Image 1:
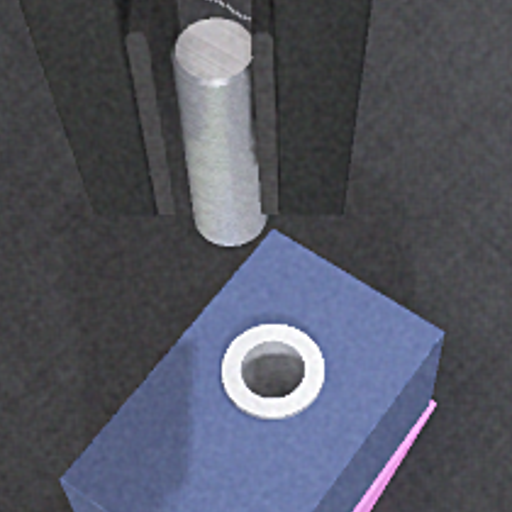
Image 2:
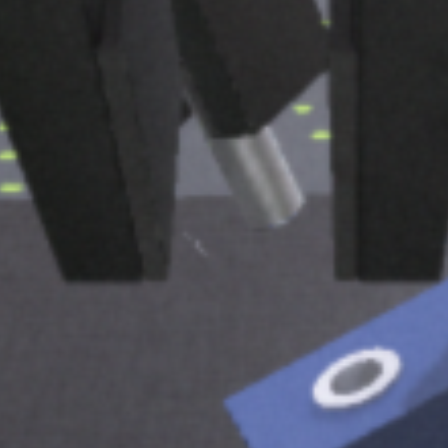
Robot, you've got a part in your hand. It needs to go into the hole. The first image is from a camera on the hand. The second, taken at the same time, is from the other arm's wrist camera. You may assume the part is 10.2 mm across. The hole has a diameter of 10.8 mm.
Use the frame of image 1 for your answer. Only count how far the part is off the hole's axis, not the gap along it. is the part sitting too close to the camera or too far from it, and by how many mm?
too far from the camera, 5.3 mm
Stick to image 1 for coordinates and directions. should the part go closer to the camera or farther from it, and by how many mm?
closer to the camera, 5.3 mm
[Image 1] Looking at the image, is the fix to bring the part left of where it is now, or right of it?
The fix is to bring it right.
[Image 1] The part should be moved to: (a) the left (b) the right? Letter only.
b
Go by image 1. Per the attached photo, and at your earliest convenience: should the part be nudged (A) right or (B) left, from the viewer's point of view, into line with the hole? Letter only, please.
A
